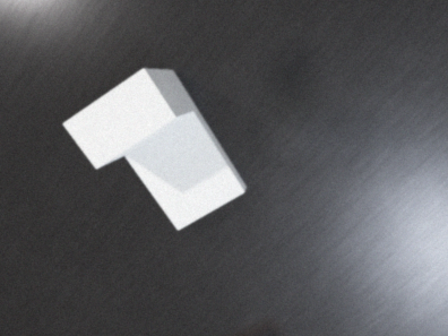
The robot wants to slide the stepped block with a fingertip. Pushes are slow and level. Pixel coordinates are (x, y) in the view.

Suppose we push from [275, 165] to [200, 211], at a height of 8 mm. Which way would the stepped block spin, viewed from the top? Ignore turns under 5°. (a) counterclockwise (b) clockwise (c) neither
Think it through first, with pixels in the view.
In the view, it goes mostly left.
The center of mass is at [156, 136]. Projected to the push's height, it's at [161, 134].
The push's line passes below the center of mass.
Pushing left, below the center of mass, turns it clockwise.
Answer: b
